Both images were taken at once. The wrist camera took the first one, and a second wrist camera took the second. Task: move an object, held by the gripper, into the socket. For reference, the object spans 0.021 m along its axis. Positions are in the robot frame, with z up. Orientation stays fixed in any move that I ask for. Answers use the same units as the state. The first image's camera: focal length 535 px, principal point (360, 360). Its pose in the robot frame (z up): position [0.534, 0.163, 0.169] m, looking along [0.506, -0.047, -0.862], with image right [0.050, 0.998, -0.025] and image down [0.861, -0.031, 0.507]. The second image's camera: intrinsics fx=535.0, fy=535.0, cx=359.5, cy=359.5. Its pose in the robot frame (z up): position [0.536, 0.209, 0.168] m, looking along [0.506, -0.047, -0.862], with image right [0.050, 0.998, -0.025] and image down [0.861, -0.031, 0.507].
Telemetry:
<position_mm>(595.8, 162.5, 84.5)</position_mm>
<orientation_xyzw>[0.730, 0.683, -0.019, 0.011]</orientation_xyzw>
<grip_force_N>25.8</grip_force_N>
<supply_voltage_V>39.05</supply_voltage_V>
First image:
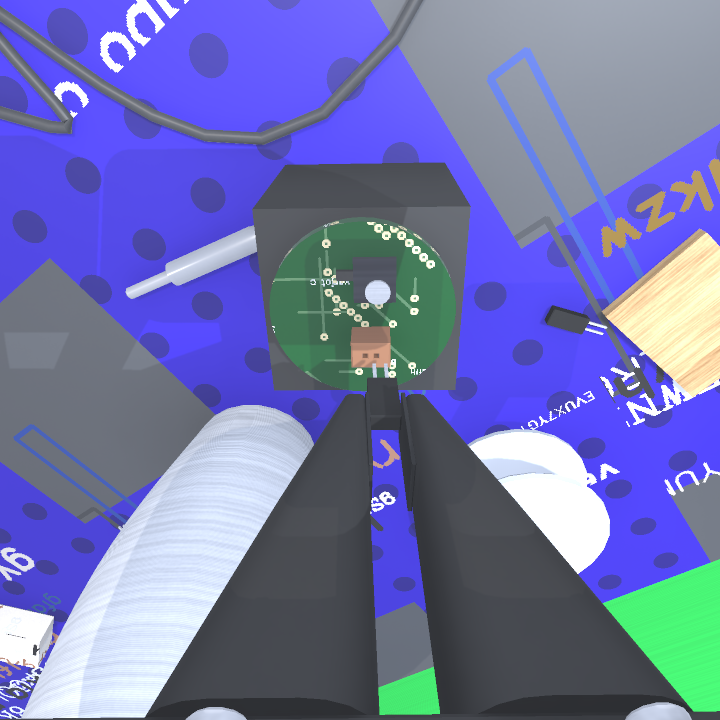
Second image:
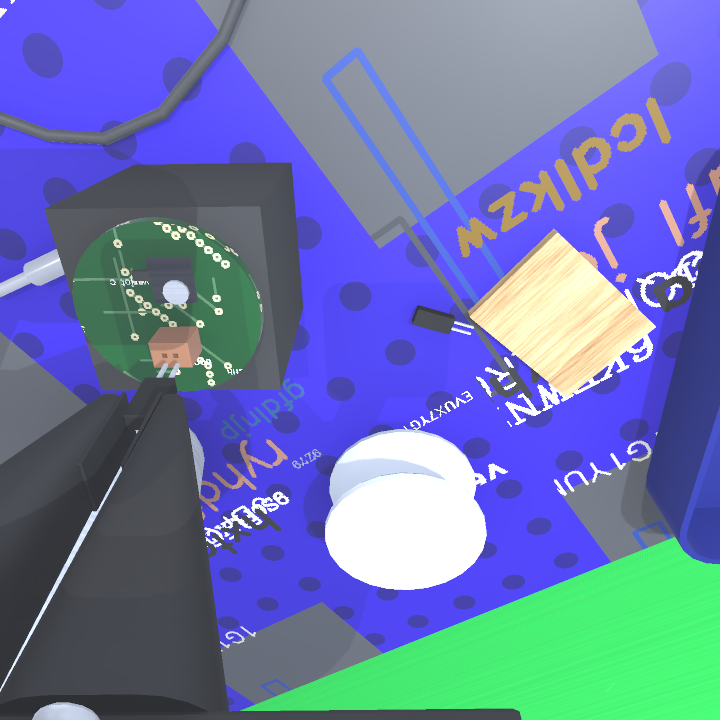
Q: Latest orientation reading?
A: [0.730, 0.683, -0.019, 0.011]
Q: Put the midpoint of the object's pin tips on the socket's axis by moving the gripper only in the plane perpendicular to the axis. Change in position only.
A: (0.3, -2.1, 0.0)
